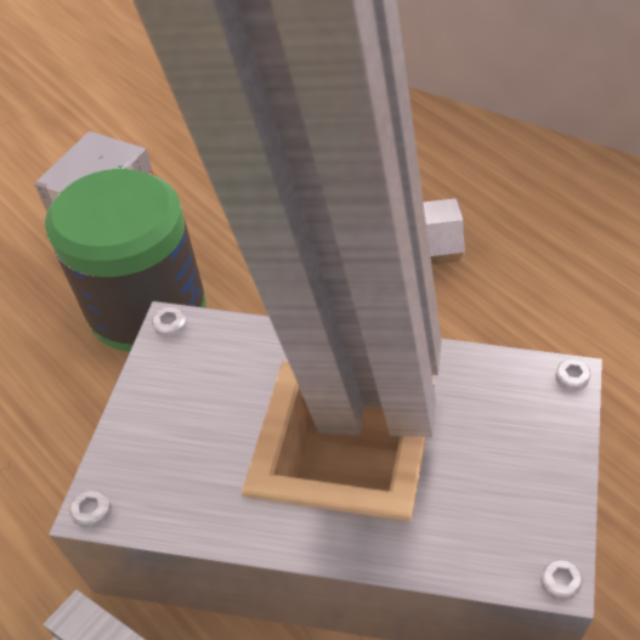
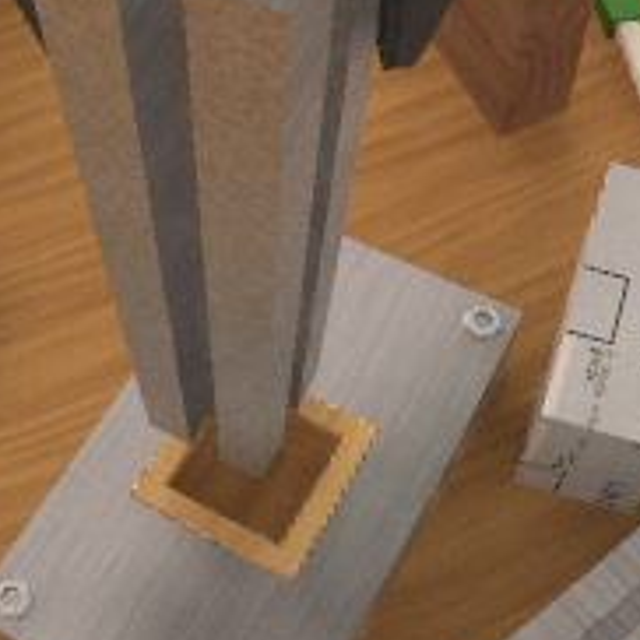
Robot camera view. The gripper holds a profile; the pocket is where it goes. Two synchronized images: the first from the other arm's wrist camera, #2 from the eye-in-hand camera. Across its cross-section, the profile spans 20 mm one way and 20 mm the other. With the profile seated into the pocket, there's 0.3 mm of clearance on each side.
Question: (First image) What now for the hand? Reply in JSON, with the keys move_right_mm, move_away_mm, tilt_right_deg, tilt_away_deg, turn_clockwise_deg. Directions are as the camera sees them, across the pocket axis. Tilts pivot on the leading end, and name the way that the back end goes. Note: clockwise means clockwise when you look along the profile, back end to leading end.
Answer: {"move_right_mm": -7.4, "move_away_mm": -5.6, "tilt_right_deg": 8, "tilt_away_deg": 5, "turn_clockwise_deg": 3}
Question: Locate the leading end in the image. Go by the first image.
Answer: (381, 386)
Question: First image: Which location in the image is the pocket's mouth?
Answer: (342, 432)
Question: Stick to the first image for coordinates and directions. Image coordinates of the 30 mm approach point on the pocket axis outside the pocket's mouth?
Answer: (332, 321)
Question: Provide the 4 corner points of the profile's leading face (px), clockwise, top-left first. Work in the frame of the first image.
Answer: (334, 339), (441, 341), (432, 437), (319, 433)
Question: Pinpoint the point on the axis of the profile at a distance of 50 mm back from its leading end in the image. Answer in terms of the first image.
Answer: (326, 176)
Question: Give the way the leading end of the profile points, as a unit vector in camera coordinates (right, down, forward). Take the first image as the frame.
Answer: [0.12, 0.47, 0.87]
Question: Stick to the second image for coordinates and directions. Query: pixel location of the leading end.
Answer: (233, 399)
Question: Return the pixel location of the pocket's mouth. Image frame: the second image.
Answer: (255, 461)
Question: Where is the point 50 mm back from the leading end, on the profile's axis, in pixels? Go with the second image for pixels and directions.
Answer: (230, 292)
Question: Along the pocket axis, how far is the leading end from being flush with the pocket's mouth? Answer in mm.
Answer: 6 mm
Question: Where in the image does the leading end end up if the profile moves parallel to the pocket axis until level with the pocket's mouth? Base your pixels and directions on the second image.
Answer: (235, 413)
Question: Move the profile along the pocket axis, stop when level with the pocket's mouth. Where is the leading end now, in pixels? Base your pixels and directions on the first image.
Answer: (381, 405)
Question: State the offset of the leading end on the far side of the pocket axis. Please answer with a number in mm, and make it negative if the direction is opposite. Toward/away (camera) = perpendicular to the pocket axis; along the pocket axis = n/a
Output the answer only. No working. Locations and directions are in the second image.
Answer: 9
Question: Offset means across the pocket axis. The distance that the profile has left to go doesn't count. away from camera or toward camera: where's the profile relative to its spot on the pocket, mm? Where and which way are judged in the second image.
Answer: away from camera, 9 mm
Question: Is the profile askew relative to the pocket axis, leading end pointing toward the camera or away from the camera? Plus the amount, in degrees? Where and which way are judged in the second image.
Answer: Away, 9 deg
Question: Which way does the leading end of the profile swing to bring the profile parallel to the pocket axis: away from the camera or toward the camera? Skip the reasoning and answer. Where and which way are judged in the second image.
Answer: Toward
